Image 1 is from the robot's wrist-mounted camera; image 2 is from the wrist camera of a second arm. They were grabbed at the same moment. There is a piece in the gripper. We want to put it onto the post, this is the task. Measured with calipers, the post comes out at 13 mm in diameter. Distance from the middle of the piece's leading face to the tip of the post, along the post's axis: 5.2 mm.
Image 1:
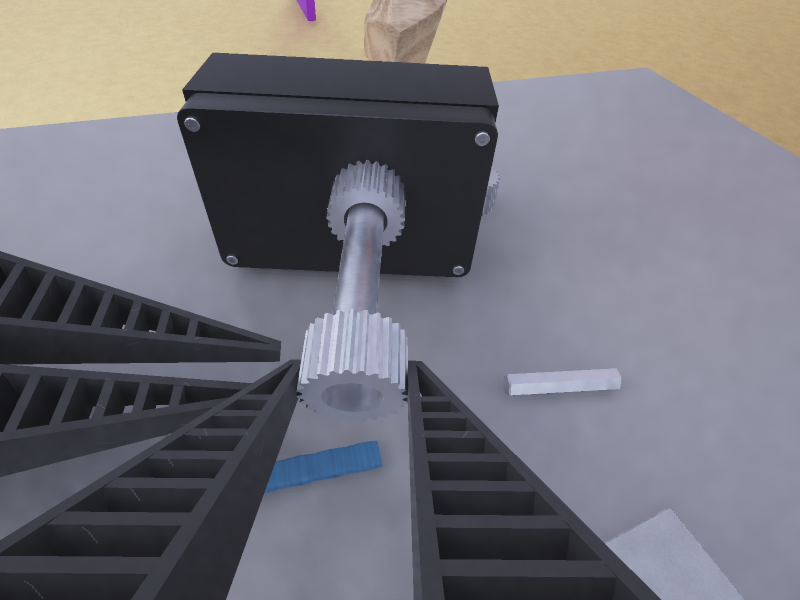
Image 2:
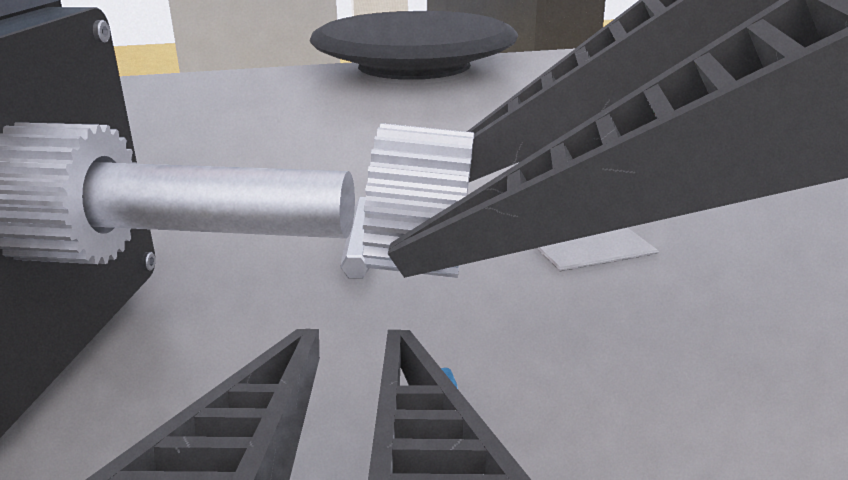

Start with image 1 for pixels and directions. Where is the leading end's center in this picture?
(356, 340)

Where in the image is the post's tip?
(352, 328)

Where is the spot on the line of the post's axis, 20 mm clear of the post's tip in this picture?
(345, 388)

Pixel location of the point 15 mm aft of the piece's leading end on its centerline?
(353, 389)

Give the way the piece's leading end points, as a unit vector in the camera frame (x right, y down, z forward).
[0.00, -0.78, 0.62]

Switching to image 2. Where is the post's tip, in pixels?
(347, 204)

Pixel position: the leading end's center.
(375, 195)

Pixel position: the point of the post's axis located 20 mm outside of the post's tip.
(450, 209)

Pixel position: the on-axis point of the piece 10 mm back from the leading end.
(426, 201)

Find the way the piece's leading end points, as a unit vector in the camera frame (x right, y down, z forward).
[-0.99, -0.11, 0.06]

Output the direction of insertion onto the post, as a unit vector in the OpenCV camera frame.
[-0.99, -0.05, 0.12]

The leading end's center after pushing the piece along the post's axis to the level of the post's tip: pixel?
(349, 194)

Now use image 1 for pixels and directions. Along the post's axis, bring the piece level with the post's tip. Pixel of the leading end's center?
(358, 325)

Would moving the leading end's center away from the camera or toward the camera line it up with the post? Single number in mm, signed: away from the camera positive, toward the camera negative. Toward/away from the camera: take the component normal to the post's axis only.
1.5

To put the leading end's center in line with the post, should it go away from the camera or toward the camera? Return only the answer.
Away

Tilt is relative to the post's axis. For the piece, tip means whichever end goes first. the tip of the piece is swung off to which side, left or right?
left

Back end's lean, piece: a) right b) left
a

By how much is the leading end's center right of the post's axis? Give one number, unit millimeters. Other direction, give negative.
1.5

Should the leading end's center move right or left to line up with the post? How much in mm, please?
Left, 1.5 mm

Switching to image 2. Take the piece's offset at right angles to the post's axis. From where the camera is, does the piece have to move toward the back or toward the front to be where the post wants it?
front

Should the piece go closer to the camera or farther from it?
Closer
